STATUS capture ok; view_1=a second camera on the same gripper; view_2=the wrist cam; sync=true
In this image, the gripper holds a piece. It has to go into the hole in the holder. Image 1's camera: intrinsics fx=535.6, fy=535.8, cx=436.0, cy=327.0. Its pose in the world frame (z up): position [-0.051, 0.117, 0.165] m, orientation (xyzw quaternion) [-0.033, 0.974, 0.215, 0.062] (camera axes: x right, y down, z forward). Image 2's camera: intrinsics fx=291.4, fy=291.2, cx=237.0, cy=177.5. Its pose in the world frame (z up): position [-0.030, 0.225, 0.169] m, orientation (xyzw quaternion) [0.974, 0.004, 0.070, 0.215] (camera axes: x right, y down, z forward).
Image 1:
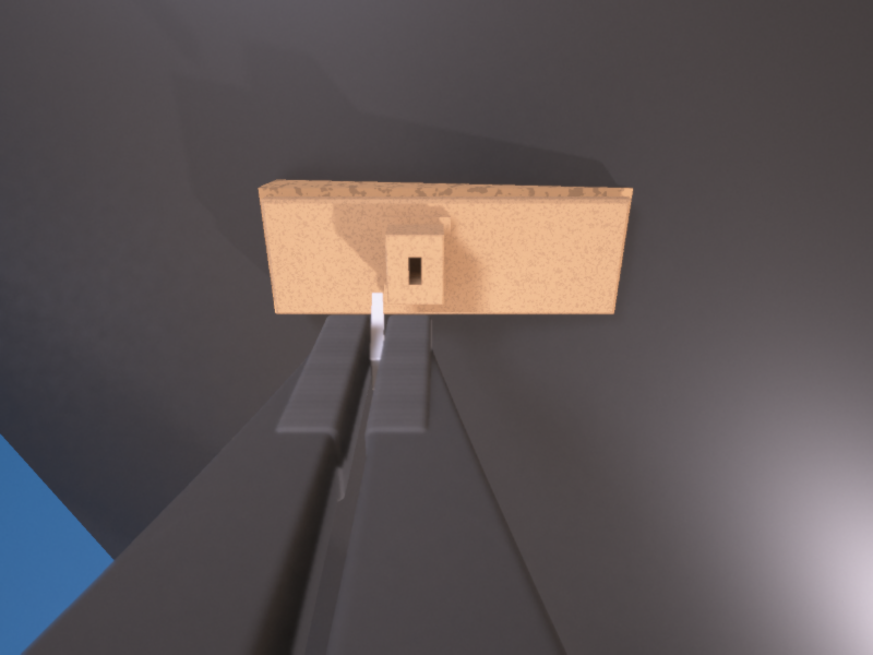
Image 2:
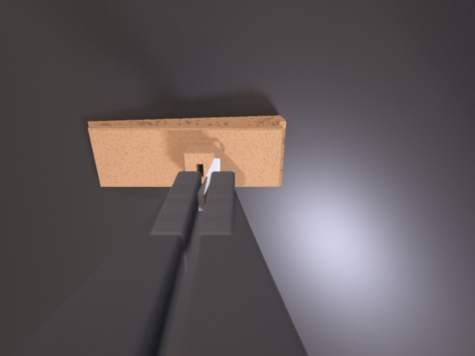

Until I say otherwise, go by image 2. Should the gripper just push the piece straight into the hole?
No. Tilt the piece's tail end 5.4 degrees right, pivoting on its leading end. Move the piece 7.7 mm left and 8.9 mm away from the camera. Then push it straight in.
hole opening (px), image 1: (415, 271)
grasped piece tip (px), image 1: (377, 305)
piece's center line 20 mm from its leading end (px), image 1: (377, 338)
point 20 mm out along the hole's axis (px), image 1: (412, 298)
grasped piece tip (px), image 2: (217, 165)
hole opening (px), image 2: (200, 171)
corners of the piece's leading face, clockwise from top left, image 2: (214, 158), (219, 158), (220, 171), (214, 171)
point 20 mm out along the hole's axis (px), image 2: (195, 188)
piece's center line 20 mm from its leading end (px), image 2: (209, 183)
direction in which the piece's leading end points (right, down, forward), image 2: [0.10, -0.42, 0.90]
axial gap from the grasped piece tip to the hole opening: 8.0 mm
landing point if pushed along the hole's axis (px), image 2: (218, 159)
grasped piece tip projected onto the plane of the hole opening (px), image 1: (380, 294)
